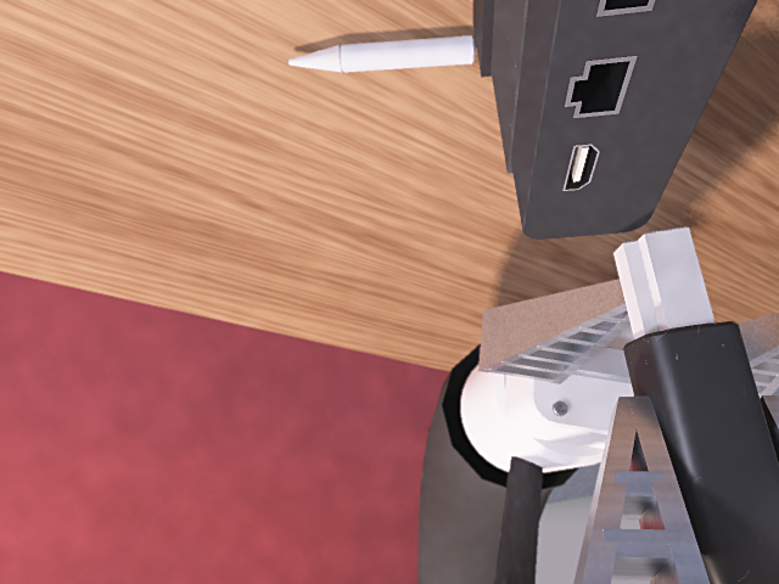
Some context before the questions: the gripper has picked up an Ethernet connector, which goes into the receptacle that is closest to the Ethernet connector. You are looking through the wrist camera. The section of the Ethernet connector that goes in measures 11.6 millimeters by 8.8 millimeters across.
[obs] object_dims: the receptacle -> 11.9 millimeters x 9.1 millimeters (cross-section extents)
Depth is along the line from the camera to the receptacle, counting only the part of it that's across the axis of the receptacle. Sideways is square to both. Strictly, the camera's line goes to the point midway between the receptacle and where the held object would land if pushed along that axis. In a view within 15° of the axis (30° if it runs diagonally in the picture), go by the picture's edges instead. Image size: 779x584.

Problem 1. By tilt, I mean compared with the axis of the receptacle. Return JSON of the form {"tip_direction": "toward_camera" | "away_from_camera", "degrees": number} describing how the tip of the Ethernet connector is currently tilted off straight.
{"tip_direction": "toward_camera", "degrees": 15.2}
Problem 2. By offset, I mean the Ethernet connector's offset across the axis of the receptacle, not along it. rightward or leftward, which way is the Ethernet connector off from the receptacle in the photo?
rightward
